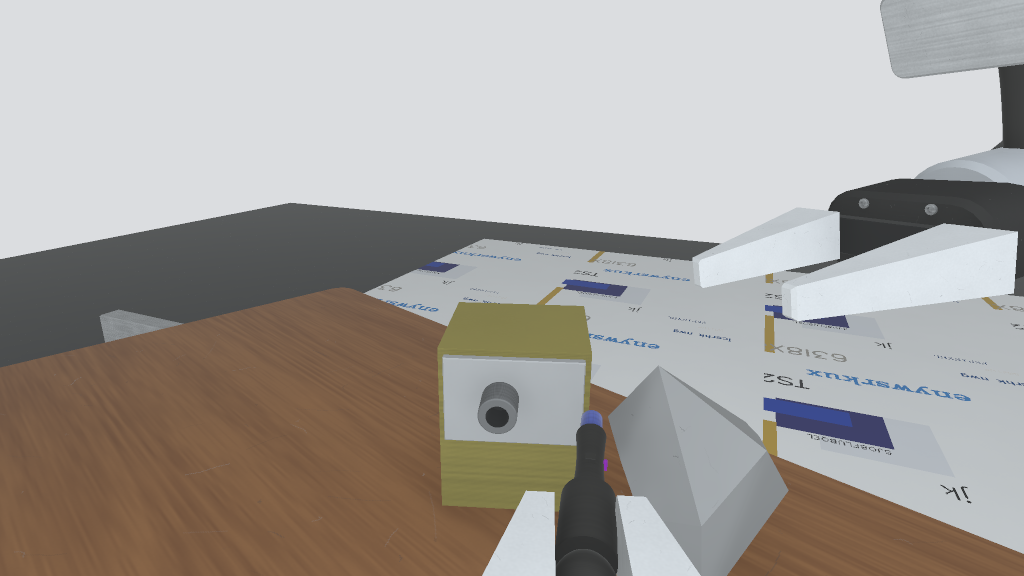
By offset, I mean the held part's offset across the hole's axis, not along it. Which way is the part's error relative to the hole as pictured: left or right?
Right
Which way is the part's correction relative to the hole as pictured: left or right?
Left
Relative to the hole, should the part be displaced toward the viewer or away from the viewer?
Away from the viewer
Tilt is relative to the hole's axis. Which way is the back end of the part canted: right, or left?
It's canted left.
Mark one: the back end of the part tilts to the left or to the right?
left
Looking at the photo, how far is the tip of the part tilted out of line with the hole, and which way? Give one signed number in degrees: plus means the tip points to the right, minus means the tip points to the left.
5°
